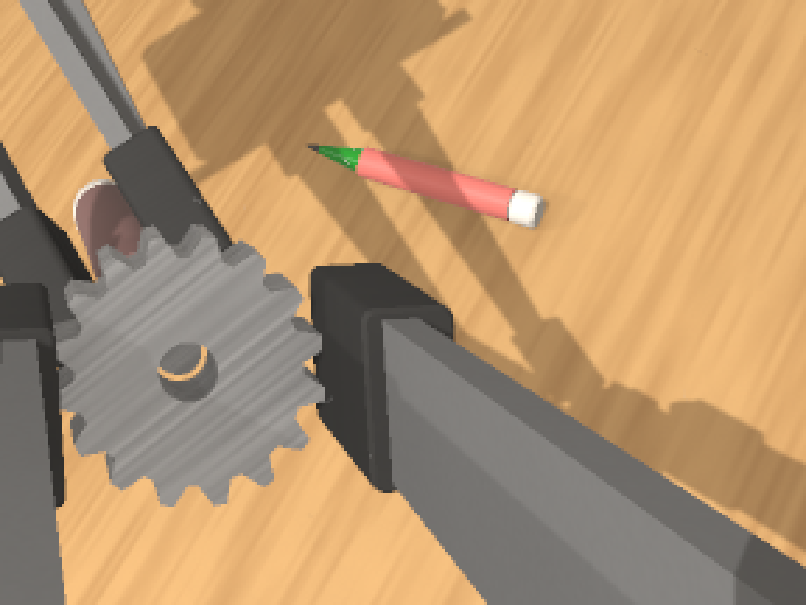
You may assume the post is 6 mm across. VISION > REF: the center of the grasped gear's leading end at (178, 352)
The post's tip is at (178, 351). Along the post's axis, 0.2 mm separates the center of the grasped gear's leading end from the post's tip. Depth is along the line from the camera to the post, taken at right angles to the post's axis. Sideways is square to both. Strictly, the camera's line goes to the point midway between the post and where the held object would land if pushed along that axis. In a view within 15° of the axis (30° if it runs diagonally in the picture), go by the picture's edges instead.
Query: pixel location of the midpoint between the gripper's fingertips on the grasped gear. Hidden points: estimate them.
(181, 351)

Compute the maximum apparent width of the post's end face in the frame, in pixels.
47

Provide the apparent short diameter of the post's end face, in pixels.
46

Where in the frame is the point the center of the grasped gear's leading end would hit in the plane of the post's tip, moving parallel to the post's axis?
(177, 352)

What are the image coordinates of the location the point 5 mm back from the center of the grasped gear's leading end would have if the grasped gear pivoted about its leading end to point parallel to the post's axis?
(184, 364)
